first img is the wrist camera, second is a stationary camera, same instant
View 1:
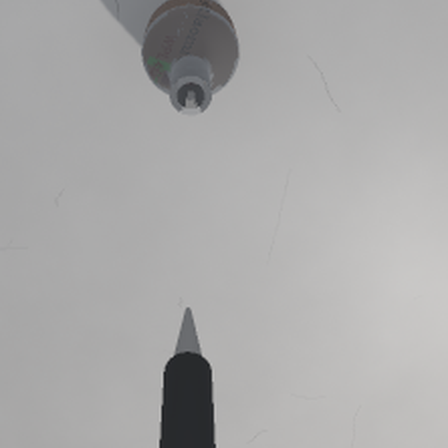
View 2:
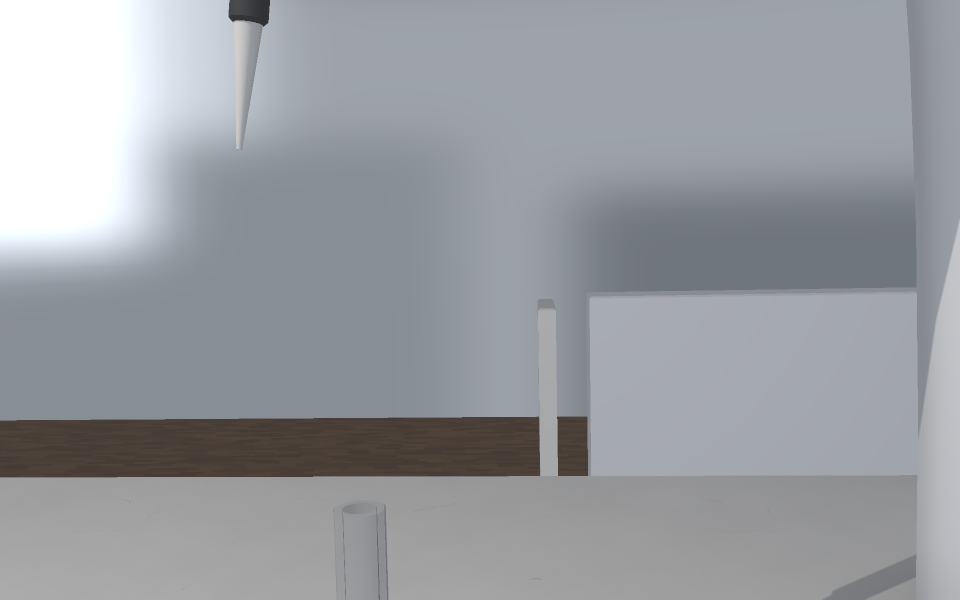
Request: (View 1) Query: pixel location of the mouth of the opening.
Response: (190, 95)
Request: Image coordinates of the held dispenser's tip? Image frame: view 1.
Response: (188, 310)
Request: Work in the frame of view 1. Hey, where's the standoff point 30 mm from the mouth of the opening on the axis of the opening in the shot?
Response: (190, 123)
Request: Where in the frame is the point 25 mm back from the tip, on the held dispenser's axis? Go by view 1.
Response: (187, 359)
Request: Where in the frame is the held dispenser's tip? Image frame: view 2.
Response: (239, 149)
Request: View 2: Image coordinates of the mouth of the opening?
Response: (359, 508)
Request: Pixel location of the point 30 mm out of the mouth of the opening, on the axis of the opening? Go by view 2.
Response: (355, 390)
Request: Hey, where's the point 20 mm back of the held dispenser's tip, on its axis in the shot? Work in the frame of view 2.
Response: (245, 66)
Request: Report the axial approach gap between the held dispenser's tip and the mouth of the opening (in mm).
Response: 89.8
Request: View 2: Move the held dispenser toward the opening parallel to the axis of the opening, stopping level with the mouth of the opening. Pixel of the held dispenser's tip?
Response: (255, 509)
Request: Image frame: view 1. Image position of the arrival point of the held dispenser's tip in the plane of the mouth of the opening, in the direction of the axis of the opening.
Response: (188, 173)
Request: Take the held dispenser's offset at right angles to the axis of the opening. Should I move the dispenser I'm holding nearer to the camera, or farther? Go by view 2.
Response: I should move it nearer.
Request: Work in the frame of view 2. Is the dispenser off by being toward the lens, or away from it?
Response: Away from the lens, 6.5 mm.
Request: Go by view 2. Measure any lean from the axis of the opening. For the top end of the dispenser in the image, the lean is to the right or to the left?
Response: right
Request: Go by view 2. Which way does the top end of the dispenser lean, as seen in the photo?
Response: Right
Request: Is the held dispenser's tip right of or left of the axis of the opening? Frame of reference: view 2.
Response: Left
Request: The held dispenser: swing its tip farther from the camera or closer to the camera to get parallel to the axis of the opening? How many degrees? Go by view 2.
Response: 2° closer
